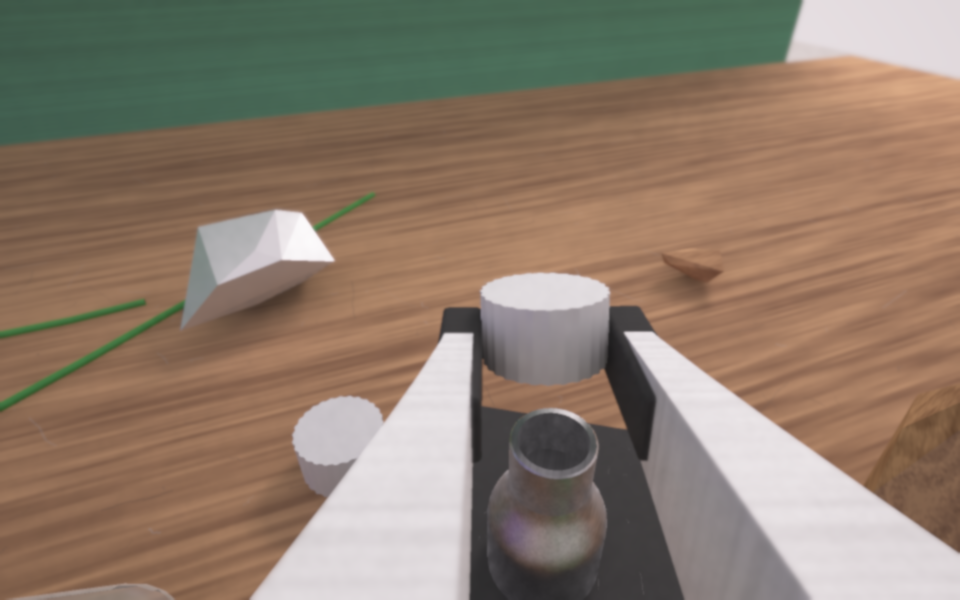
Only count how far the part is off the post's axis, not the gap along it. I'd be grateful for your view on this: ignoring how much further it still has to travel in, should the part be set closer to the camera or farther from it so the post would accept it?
closer

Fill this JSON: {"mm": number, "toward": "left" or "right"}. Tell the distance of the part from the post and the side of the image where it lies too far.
{"mm": 3, "toward": "left"}

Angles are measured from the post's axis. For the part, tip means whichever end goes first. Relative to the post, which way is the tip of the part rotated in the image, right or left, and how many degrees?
Right, 4.1 degrees

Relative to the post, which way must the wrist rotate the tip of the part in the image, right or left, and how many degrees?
Left, 4.1 degrees

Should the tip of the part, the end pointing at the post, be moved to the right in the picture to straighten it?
No

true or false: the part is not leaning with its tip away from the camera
true
